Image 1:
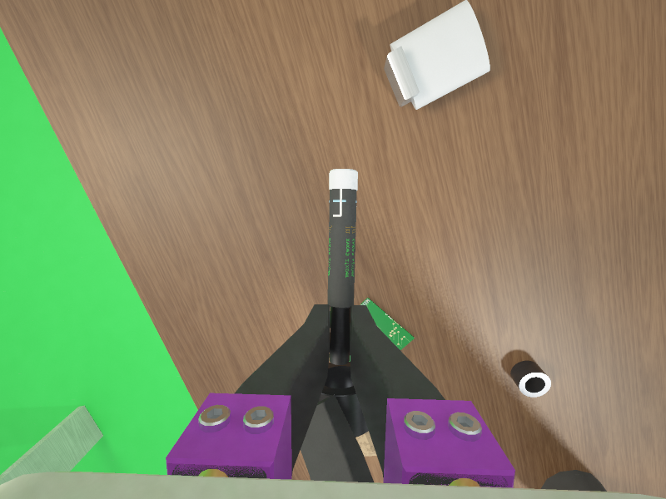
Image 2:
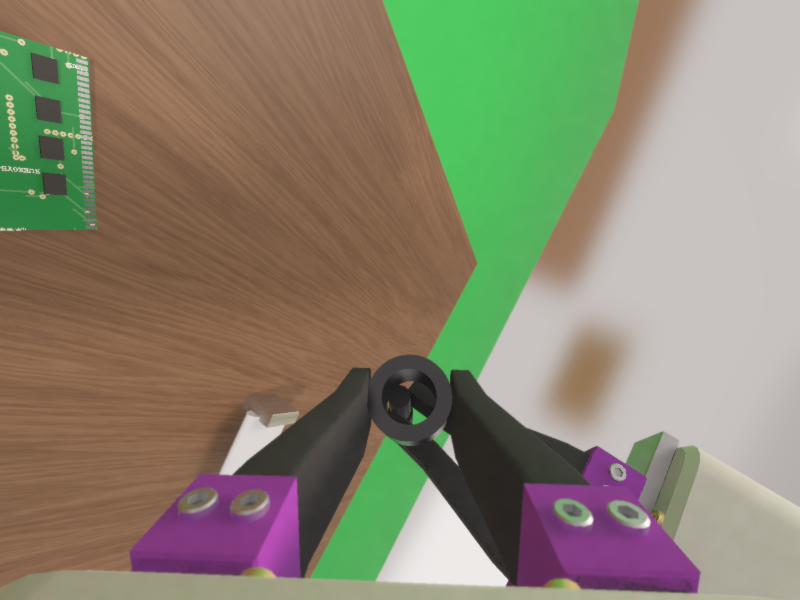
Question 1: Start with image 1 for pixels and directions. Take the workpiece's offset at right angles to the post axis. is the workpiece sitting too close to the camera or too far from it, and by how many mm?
too close to the camera, 6 mm
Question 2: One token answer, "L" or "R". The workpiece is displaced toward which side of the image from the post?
R
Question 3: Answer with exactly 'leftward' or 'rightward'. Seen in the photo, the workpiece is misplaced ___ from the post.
rightward
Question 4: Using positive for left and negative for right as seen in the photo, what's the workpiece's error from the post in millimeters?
-1 mm
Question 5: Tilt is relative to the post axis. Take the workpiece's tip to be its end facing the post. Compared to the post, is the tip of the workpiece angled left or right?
Left.
